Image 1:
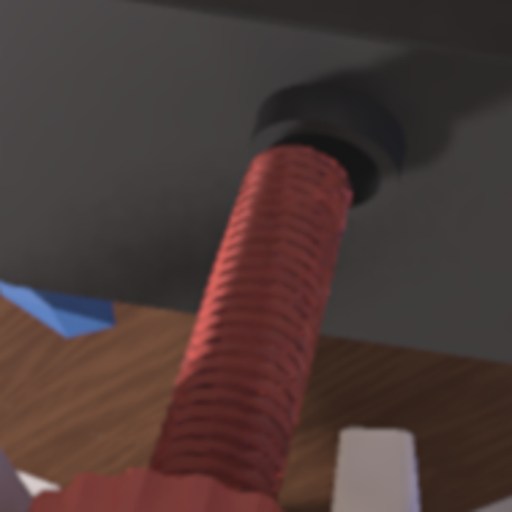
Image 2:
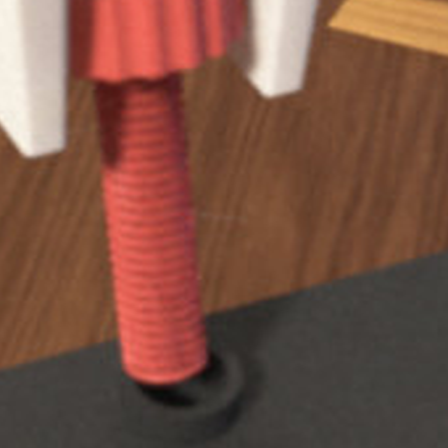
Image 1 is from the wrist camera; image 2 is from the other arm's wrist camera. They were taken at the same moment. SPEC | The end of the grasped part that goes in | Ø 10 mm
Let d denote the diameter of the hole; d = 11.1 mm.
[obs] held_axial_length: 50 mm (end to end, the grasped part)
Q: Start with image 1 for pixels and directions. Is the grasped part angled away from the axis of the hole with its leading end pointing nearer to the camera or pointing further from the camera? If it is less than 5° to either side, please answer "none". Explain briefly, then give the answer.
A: Leading end at (299, 185)
30 mm back along its center line: (225, 441)
If it were straight, that would be at (228, 479)
The difference has a component of 30.0 px nearer to the camera
At about 5.38 px/mm, that's 30.0 / 5.38 = 5.6 mm
Its rear end leans asin(5.6 / 30) = 11° that way, so its leading end points further from the camera
Answer: further
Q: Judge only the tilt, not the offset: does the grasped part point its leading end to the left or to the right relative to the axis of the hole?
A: right
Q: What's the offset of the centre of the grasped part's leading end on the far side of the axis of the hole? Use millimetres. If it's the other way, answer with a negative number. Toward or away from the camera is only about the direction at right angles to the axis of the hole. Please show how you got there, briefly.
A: Image 1: leading end at (299, 185), hole at (322, 172)
Image 2: leading end at (165, 360), hole at (181, 375)
Let g be the gap along the axis, d the offset away from image 1's camera, and s the offset to the right in image 1
s ≈ -1.8 mm
In image 1 it looks 1.6 mm out along the axis: 0.79 g + 0.61 d + 0.01 s = 1.6
In image 2 it looks 1.8 mm out along the axis: 0.72 g - 0.67 d + 0.15 s = 1.8
Solving: g = 2.4 mm, d = -0.5 mm
Answer: -0.5
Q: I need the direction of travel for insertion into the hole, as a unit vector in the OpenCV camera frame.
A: [0.10, -0.83, 0.54]
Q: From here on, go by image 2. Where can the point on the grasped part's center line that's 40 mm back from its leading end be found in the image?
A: (133, 45)
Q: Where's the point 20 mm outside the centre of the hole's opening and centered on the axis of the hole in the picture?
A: (179, 245)
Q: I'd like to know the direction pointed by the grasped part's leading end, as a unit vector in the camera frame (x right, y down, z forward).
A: [0.08, 0.84, 0.54]
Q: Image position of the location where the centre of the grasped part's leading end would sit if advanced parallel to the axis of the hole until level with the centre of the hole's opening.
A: (165, 375)
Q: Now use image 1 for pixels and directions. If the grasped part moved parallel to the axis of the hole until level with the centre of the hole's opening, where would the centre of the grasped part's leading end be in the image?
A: (304, 164)
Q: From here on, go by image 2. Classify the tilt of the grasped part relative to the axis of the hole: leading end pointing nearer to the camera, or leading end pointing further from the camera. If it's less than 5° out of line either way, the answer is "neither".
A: nearer
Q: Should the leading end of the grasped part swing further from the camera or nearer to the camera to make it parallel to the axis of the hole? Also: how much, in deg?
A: further, 10°
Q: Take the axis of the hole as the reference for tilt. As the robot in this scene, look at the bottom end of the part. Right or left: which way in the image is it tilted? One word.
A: right
